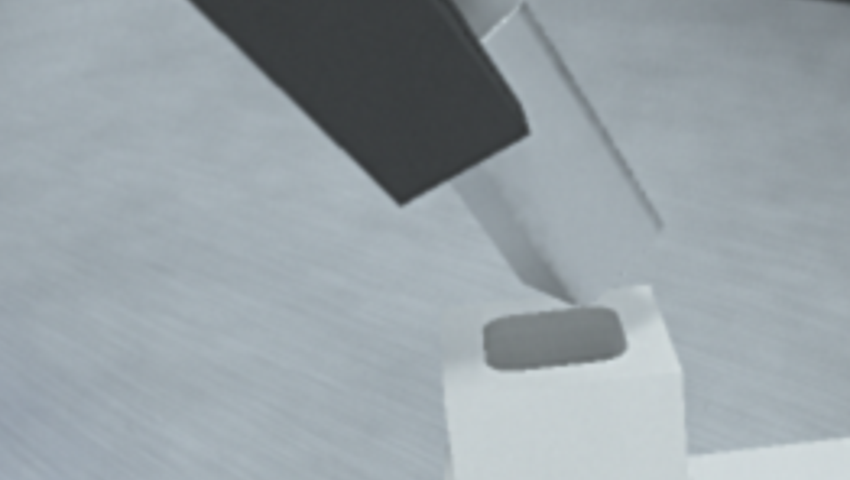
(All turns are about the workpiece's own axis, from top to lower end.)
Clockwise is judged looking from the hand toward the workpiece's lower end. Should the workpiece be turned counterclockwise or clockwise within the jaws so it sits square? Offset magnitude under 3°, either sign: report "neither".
clockwise

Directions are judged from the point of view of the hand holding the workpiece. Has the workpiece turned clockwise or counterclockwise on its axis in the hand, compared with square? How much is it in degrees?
counterclockwise, 32°
